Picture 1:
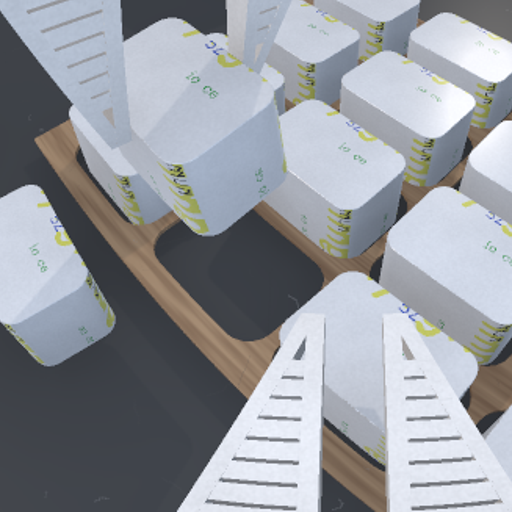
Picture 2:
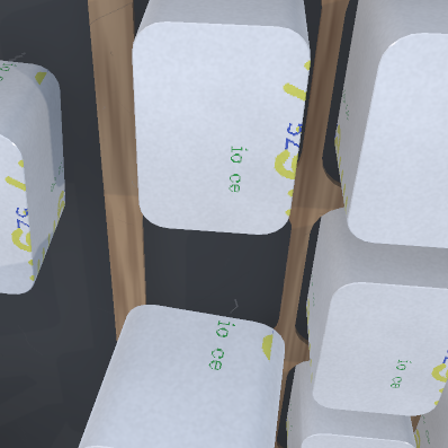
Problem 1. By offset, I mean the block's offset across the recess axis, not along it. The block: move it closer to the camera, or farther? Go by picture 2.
Farther
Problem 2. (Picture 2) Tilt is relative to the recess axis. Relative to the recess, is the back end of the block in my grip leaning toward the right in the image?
No
